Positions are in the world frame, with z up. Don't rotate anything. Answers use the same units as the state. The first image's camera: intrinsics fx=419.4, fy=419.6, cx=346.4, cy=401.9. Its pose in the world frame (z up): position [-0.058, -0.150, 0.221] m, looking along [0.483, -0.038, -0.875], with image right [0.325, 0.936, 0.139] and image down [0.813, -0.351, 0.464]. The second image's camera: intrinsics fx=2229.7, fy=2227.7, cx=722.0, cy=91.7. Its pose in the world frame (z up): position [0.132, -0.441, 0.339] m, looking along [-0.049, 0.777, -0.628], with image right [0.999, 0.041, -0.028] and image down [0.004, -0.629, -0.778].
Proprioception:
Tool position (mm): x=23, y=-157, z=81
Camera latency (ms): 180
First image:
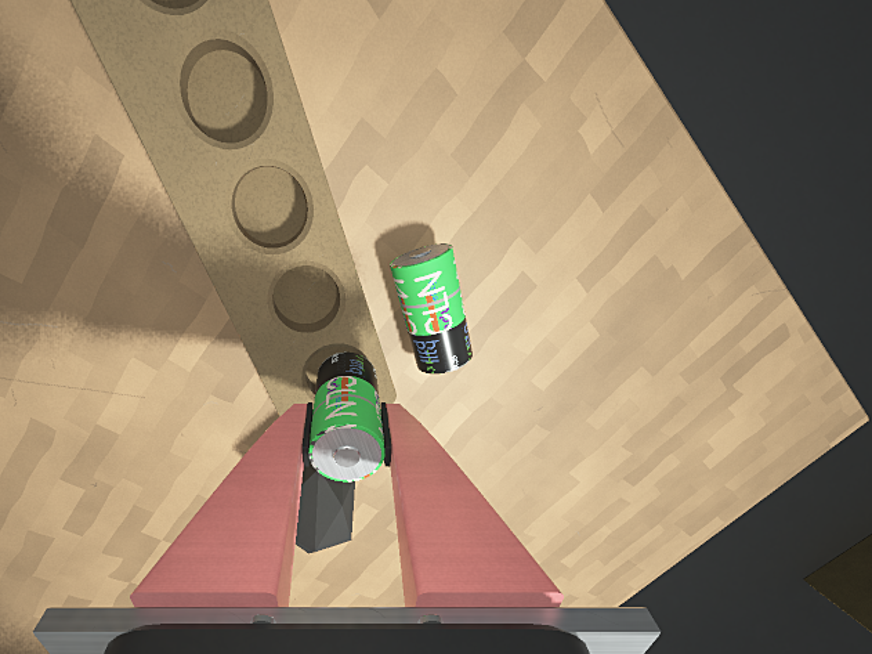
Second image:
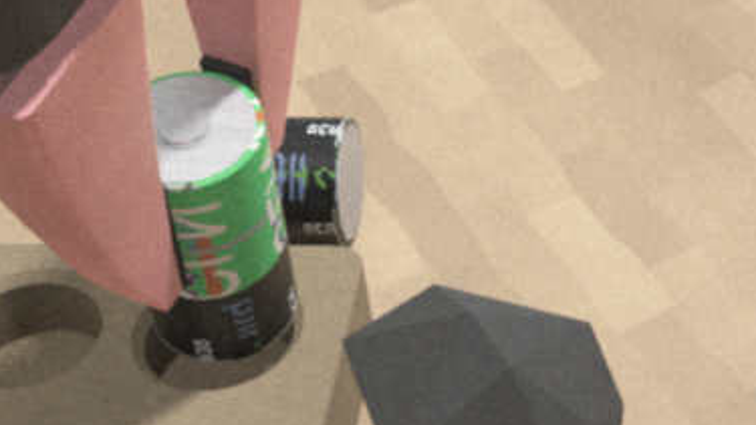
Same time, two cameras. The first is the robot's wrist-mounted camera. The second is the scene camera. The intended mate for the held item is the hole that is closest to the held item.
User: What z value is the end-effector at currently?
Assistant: 81 mm

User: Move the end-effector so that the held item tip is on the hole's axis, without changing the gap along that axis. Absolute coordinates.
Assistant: x=22, y=-161, z=81
